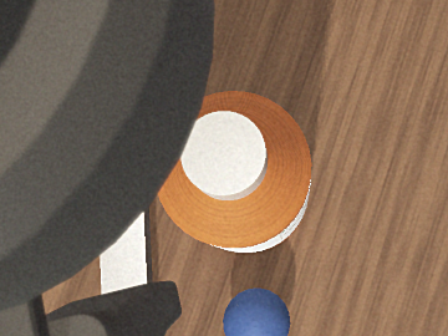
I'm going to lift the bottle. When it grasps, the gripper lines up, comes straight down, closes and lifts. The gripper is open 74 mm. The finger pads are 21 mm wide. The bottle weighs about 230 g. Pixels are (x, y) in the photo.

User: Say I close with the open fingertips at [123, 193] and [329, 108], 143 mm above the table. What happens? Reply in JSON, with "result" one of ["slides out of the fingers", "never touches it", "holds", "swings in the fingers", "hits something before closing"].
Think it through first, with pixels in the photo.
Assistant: Way in: clear.
The fingers overlap it by 3 mm from their tips.
Width at the pads: 27 mm
Once gripped, the pads press on it head-on.
Weight: about 230 g
Center of mass: [239, 179], 1 mm horizontally from the middle of where it's gripped
The pads can hold that.
Answer: {"result": "holds"}
